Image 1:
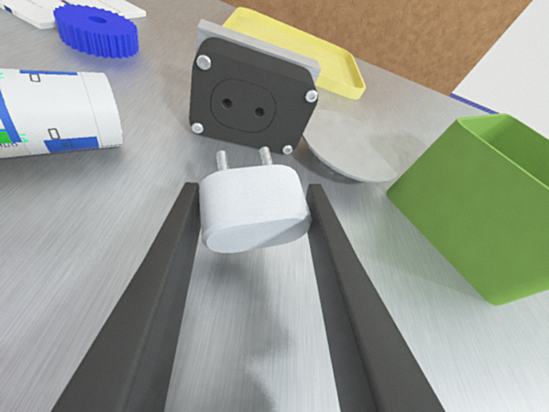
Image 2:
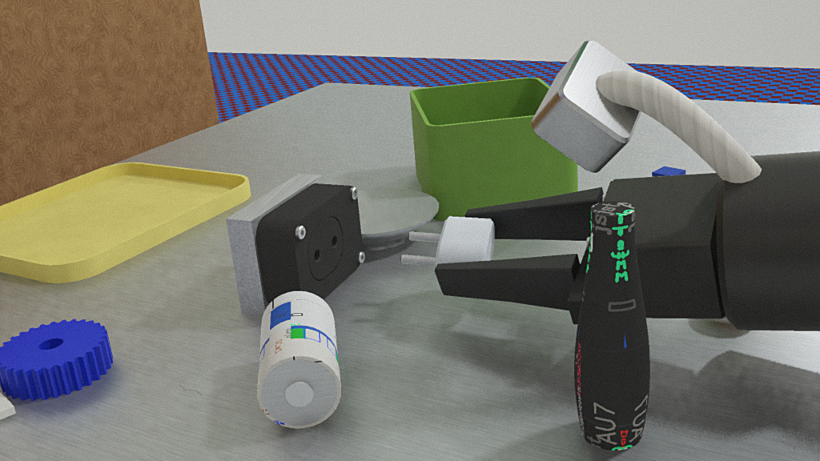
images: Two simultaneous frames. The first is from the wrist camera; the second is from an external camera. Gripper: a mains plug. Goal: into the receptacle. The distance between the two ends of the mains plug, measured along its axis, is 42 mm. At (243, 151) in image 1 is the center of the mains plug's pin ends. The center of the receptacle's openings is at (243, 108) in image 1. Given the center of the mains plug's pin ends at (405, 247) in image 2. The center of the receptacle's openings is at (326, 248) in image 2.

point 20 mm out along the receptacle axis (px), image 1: (242, 128)
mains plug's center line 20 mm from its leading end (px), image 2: (444, 250)
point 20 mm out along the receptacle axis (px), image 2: (360, 251)
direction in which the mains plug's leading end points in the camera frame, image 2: [-0.98, -0.07, 0.21]
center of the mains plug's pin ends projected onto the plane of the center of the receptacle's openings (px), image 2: (325, 239)
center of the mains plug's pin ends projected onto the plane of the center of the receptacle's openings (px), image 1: (245, 100)
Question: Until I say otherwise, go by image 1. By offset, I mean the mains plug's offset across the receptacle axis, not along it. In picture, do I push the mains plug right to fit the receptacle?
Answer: No
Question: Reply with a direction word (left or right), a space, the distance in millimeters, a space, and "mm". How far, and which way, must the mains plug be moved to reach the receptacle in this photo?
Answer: left 1.0 mm
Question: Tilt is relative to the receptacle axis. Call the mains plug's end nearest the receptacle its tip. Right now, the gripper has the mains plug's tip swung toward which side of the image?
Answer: Left
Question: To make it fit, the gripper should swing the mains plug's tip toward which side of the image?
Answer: Right
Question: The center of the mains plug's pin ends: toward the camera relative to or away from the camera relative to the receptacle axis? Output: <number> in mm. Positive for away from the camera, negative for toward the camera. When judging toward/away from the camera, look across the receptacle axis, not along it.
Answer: -4.6
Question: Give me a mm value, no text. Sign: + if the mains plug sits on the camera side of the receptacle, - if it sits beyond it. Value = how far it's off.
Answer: 4.6
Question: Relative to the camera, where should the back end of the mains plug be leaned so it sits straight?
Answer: Toward the camera
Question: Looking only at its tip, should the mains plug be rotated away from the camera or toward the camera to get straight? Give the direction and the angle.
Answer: Away from the camera, 5.5°
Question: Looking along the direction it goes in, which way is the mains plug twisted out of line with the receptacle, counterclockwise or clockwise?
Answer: It's twisted 14.4° counterclockwise out of line.
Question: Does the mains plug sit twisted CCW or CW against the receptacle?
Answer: It sits twisted 14.4° CCW.
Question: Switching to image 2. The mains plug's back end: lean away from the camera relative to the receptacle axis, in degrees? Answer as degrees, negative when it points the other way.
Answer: 11.4
